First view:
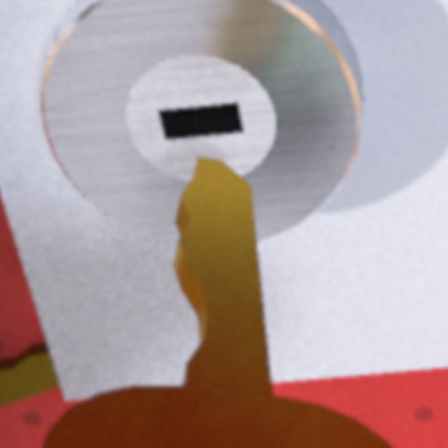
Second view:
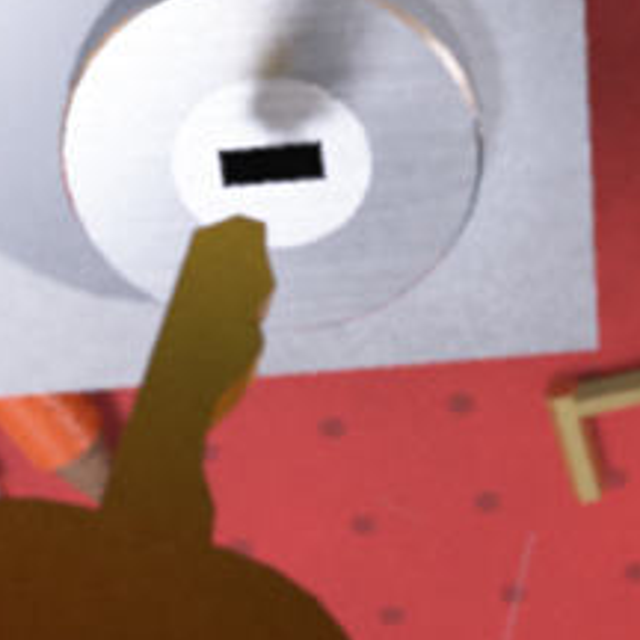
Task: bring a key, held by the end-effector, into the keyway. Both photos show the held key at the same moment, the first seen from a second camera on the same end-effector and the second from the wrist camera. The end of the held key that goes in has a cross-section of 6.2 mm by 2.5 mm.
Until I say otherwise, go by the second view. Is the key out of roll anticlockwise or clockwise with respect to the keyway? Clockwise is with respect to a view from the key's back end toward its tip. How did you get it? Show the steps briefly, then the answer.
Across its tip, its midline runs from (233, 228) to (263, 237)
Matched to the keyway, that would run from (232, 233) to (263, 233)
So it's rolled about 21° clockwise
=> Clockwise
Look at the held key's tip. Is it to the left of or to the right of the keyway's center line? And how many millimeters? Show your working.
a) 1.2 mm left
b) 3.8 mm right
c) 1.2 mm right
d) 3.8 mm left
Tip at (248, 233), keyway at (271, 164)
Gap along the axis ≈ 7.6 mm
Pushed straight in, it lands at (252, 165)
Its miss has a component of 19.2 px to the left
Scale that way ≈ 16.23 px/mm
Offset = 19.2 / 16.23 = 1.2 mm
=> a
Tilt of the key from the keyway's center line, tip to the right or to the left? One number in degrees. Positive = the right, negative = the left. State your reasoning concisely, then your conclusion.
Tip at (248, 233)
30 mm back along its center line: (143, 571)
If it were straight, that would be at (226, 575)
The difference has a component of 83.3 px to the left
At about 20.7 px/mm, that's 83.3 / 20.7 = 4.0 mm
Its back end leans asin(4.0 / 30) = 8° that way, so its tip points to the right
=> +8
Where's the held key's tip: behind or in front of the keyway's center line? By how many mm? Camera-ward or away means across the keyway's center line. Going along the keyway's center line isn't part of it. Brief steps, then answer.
The second view: tip at (248, 233), keyway at (271, 164)
The first view: tip at (206, 171), keyway at (201, 121)
Let g be the gap along the axis, d the offset away from the second view's camera, and s the offset to the right in the second view
s ≈ -1.2 mm
In the second view it looks 4.1 mm out along the axis: 0.53 g + 0.85 d + 0.01 s = 4.1
In the first view it looks 3.8 mm out along the axis: 0.54 g - 0.83 d + 0.15 s = 3.8
Solving: g = 7.6 mm, d = 0.1 mm
=> Behind, 0.1 mm
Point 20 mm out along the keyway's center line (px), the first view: (173, 266)
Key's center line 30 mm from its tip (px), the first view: (224, 426)
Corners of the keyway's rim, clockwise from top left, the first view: (157, 109), (238, 101), (244, 132), (165, 140)
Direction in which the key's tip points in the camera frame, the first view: [-0.14, -0.59, 0.79]
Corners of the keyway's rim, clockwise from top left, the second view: (215, 148), (322, 139), (327, 180), (221, 189)
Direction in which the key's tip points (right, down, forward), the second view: [0.14, -0.59, 0.79]
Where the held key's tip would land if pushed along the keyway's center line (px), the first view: (215, 120)
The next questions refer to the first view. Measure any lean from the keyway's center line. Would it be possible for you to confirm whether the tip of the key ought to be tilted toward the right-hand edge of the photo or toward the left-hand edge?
It ought to be tilted toward the right-hand edge.
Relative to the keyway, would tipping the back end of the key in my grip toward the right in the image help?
No
